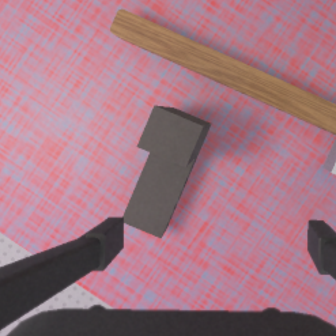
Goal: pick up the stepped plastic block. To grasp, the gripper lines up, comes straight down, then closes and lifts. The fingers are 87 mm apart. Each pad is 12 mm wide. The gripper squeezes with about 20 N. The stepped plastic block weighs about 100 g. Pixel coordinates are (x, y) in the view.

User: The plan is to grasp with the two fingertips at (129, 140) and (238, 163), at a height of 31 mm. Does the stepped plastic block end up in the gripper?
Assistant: Yes
